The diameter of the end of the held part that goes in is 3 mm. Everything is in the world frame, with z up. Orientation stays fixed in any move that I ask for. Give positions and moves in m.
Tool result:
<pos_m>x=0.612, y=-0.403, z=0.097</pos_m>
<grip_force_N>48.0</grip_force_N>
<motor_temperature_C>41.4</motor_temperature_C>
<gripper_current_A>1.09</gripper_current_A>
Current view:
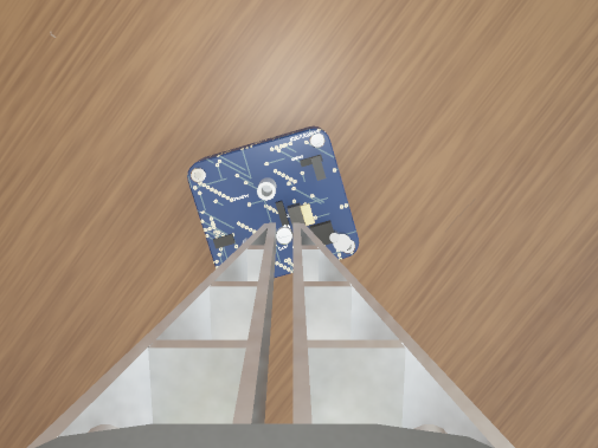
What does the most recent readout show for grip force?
48.0 N

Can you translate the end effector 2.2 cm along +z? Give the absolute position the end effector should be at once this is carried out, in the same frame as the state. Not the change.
x=0.612, y=-0.403, z=0.119
